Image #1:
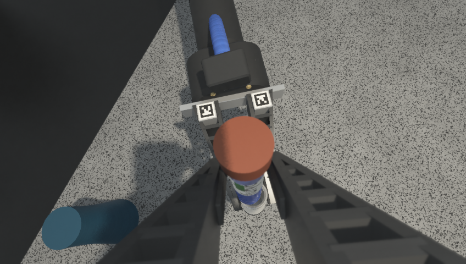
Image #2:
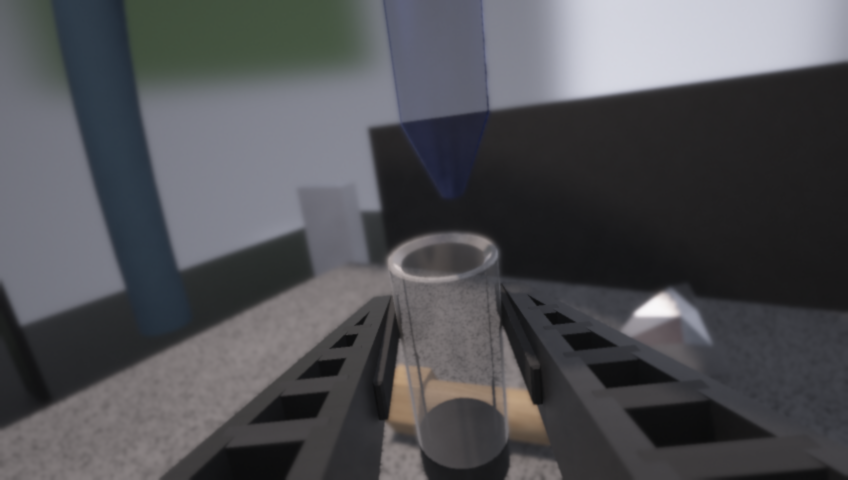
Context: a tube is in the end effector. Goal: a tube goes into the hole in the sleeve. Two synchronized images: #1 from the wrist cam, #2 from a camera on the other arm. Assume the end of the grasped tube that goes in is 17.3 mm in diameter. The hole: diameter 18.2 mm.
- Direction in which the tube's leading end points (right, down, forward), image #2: [0.12, 0.92, 0.38]
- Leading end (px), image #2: (452, 195)
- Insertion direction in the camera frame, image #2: [0.12, 0.92, 0.38]
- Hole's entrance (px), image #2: (441, 253)
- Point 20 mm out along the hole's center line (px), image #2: (430, 161)
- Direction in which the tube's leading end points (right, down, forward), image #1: [0.08, 0.41, 0.91]
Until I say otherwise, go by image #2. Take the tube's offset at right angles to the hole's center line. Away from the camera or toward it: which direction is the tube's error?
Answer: Away from the camera.
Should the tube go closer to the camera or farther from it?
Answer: Closer
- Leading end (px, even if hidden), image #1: (249, 195)
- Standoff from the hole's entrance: 11.9 mm
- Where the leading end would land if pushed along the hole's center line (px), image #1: (249, 197)
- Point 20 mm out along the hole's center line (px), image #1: (253, 189)
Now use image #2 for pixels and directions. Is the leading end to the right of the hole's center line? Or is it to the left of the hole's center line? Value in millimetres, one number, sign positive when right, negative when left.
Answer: 3.5
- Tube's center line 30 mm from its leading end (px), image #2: (436, 34)
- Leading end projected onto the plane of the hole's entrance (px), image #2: (457, 247)
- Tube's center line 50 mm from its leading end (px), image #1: (247, 181)
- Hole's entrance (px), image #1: (253, 194)
